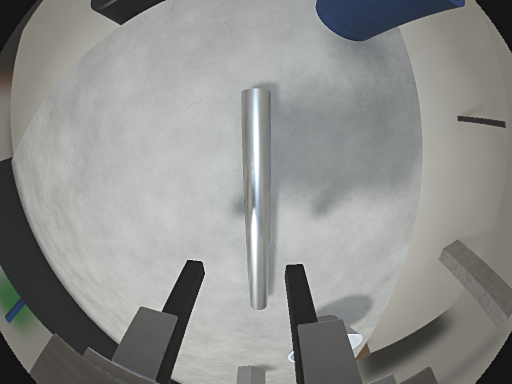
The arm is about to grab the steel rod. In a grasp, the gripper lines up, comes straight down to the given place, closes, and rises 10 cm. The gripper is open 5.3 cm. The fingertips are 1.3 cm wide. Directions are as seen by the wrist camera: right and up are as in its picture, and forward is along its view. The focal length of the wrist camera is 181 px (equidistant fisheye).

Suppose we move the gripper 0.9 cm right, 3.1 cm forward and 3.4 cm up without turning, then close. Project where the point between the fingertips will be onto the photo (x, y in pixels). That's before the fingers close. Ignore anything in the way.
[257, 212]

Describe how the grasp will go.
It's held firmly, and lifts cleanly.
